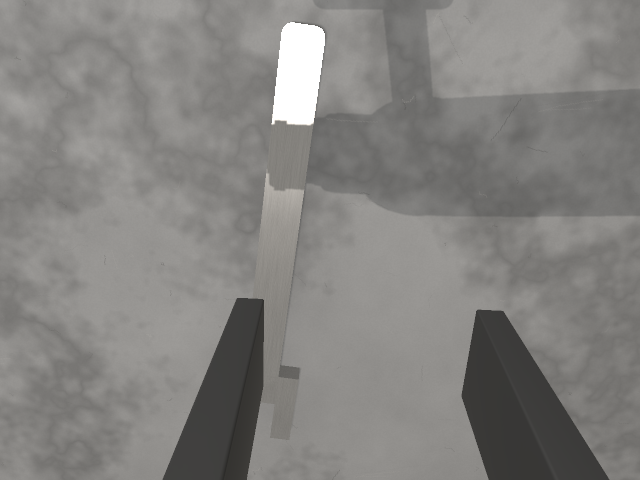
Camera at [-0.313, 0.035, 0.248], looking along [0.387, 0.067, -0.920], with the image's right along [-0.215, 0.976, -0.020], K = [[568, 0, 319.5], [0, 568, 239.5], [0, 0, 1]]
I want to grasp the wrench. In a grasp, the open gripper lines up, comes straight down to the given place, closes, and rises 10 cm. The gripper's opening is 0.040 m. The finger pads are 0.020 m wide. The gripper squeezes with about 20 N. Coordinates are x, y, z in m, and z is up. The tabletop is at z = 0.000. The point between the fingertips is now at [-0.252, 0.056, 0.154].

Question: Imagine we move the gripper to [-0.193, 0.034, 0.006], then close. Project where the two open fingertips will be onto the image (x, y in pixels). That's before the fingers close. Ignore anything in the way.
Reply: [229, 264] and [314, 268]

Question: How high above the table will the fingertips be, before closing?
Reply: 0.006 m

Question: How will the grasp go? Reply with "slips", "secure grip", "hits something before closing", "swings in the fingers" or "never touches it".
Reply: secure grip
